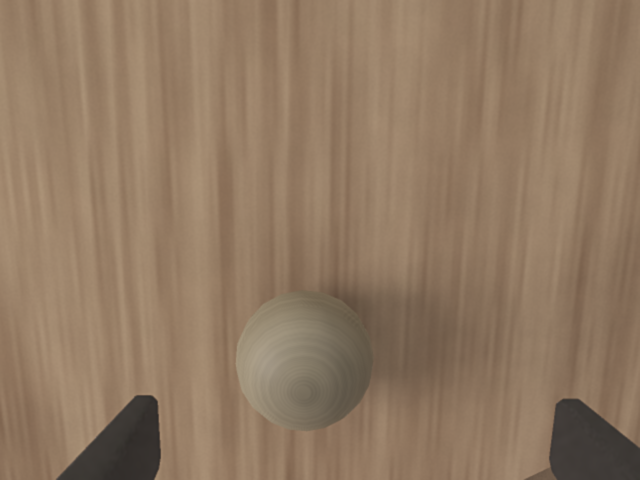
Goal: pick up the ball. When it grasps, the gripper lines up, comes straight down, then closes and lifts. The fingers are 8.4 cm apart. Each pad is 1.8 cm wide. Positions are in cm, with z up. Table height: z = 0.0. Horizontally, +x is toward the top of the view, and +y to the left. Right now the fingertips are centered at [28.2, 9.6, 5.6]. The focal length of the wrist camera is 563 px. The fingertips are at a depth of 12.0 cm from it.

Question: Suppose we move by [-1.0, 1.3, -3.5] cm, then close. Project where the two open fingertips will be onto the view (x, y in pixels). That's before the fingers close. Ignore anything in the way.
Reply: [150, 391] and [452, 394]

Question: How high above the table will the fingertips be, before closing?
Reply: 2.1 cm

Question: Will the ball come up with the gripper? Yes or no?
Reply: Yes
